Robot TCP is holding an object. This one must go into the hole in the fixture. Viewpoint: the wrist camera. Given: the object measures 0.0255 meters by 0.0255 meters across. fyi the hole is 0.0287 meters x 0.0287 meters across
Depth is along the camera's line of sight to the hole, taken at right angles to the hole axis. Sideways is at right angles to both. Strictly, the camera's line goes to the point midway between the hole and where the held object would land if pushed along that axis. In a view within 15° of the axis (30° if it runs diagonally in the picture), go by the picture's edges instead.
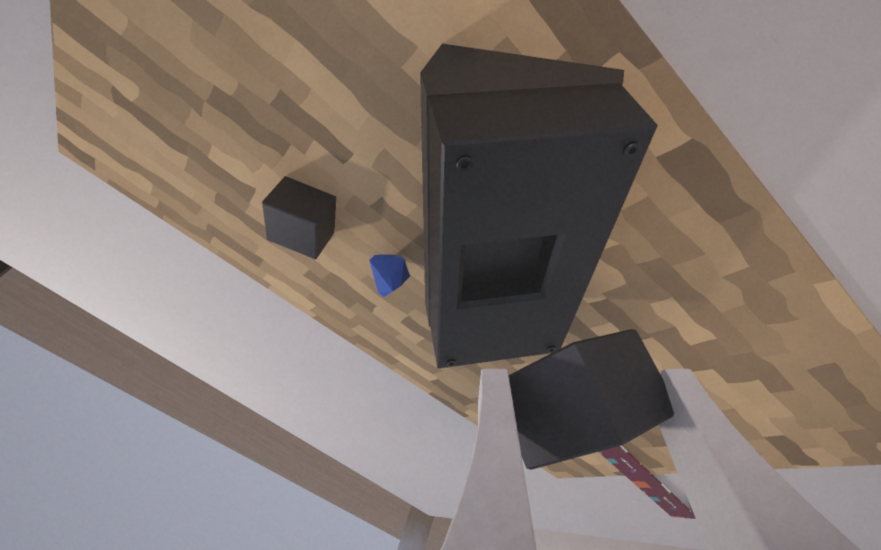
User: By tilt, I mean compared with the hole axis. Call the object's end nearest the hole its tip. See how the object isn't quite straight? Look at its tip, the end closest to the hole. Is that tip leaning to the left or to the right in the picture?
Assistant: Left
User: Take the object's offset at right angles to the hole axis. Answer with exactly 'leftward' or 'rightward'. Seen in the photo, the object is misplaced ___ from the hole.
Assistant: rightward
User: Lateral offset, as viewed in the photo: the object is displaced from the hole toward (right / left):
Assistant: Right
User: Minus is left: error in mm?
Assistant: 7 mm
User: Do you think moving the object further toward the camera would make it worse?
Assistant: Yes
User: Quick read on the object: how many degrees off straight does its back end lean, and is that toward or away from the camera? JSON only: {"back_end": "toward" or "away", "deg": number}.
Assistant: {"back_end": "away", "deg": 20}
